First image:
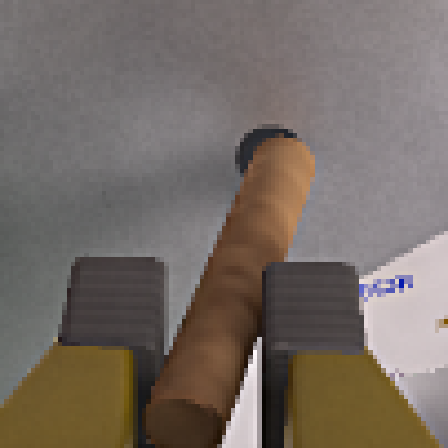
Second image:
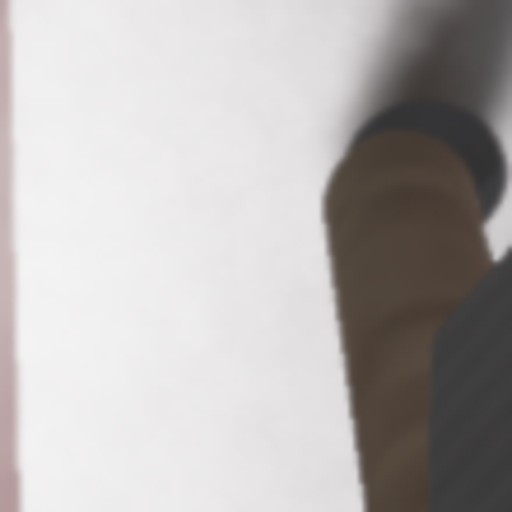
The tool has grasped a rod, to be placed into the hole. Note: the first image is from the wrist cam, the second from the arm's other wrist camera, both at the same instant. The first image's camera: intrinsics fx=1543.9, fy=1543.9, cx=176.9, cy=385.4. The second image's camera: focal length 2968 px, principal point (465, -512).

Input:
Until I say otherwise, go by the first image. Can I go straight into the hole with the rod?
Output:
Not yet. Swing the rod's rear end 11° right, pivoting on its tip. Move the rod 2 mm left and 1 mm to the near side. Then slide it straight in.

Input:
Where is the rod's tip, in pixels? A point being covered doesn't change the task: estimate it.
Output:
(284, 164)

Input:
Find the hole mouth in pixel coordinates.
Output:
(270, 157)

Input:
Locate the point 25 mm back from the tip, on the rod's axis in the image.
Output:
(243, 269)

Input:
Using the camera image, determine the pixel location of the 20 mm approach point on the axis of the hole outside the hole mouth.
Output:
(272, 241)

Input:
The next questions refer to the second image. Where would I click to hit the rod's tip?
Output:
(397, 201)

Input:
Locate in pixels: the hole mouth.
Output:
(425, 173)

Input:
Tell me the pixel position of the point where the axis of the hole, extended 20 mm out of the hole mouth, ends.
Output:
(418, 432)

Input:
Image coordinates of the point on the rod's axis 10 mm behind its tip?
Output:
(416, 292)

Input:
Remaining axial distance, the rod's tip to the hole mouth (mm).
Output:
1 mm

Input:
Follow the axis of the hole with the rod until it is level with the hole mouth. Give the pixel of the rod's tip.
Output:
(398, 193)

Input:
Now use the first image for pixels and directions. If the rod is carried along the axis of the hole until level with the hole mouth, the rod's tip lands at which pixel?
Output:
(284, 161)

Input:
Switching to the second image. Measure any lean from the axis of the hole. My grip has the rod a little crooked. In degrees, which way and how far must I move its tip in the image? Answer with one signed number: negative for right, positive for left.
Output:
-6°

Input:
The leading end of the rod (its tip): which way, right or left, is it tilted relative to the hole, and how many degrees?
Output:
Left, 6°
